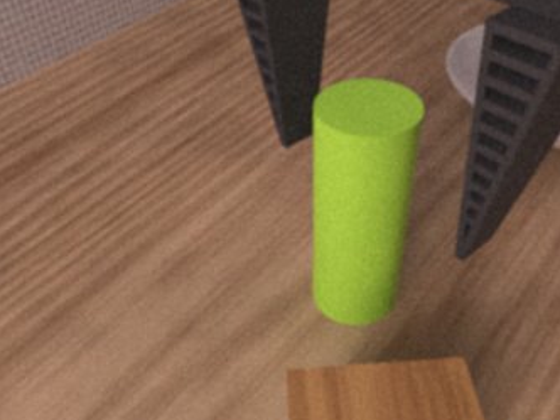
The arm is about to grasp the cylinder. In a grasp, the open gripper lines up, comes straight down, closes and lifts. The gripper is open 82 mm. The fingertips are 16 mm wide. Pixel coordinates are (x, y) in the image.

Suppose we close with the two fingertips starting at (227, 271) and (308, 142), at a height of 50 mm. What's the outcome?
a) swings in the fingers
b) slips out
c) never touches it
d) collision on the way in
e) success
c
